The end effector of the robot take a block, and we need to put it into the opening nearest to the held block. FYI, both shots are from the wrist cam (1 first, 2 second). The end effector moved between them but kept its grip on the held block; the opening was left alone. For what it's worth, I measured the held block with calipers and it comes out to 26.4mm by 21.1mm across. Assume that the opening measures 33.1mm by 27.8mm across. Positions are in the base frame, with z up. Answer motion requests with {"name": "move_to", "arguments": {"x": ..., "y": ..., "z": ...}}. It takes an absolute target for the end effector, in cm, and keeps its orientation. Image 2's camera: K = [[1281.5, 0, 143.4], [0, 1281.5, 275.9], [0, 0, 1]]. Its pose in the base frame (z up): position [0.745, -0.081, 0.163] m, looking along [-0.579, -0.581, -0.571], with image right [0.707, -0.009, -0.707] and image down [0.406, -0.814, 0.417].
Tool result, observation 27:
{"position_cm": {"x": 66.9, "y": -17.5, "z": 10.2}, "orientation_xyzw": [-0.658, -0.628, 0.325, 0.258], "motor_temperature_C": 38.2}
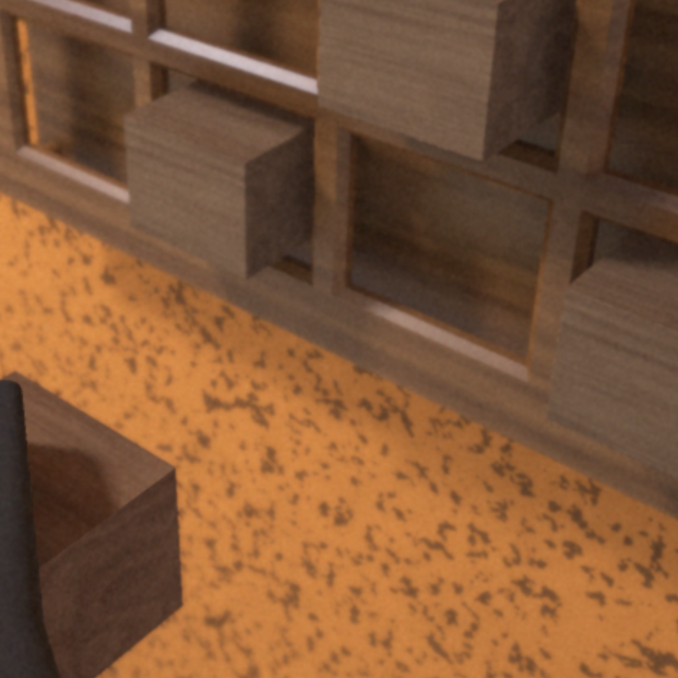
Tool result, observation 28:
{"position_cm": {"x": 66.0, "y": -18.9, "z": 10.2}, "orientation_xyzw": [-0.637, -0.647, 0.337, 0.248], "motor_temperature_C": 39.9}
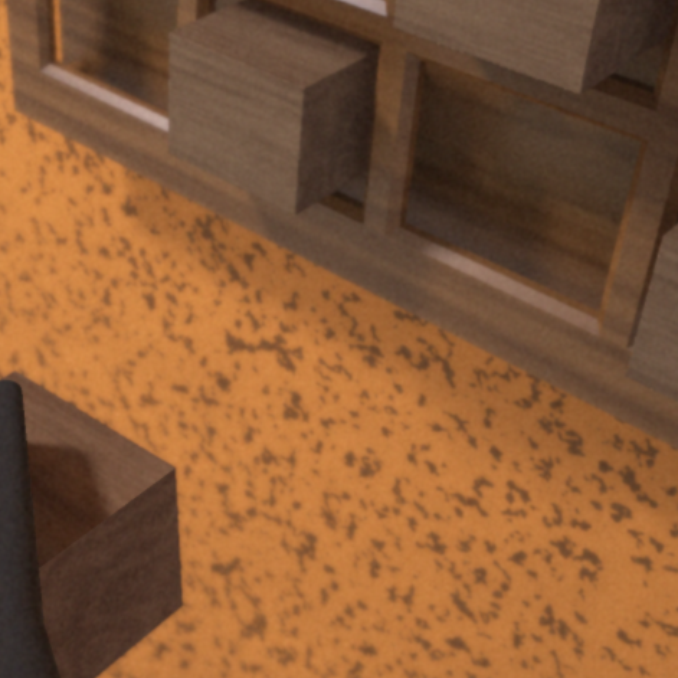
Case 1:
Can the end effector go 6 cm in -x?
{"name": "move_to", "arguments": {"x": 60.0, "y": -18.9, "z": 10.2}}
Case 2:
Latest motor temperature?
39.9 C
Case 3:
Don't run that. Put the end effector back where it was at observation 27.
{"name": "move_to", "arguments": {"x": 66.9, "y": -17.5, "z": 10.2}}
